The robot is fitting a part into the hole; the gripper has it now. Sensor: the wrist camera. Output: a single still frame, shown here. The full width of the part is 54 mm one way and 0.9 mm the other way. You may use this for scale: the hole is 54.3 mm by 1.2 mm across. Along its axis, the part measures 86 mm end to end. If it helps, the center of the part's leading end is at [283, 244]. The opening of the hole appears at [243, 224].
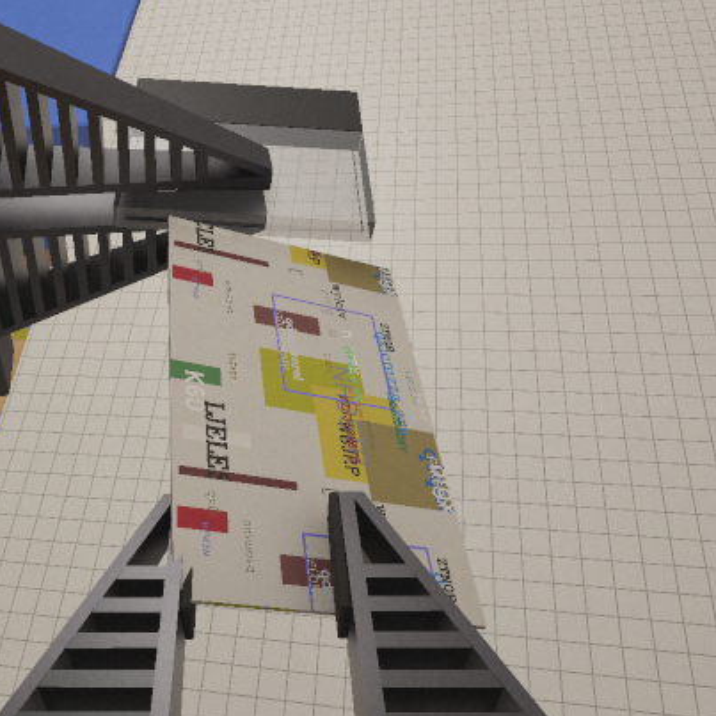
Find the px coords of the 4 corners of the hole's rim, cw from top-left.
[129, 215], [358, 229], [357, 233], [129, 220]

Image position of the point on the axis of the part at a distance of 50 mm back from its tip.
[311, 426]

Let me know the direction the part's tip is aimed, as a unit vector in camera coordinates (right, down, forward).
[-0.05, -0.79, 0.61]

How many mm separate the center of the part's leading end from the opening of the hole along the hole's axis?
5 mm

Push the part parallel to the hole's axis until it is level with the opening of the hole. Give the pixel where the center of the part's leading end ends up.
[283, 230]

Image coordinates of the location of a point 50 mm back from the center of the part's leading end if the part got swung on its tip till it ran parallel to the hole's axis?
[288, 425]

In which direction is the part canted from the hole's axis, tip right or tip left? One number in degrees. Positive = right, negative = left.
-4.8

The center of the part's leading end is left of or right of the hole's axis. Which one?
Right

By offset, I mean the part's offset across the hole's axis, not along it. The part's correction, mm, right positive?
-9 mm

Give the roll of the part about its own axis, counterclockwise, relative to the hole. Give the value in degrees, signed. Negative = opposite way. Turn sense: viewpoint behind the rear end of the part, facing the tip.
-16.6

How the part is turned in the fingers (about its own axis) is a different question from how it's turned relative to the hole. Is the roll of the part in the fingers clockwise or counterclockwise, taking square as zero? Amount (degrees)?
Clockwise, 22.5°

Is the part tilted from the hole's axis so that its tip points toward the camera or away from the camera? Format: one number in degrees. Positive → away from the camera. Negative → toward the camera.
-0.8

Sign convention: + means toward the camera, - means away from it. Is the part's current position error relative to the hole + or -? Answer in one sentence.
The error is -.

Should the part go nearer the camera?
Yes
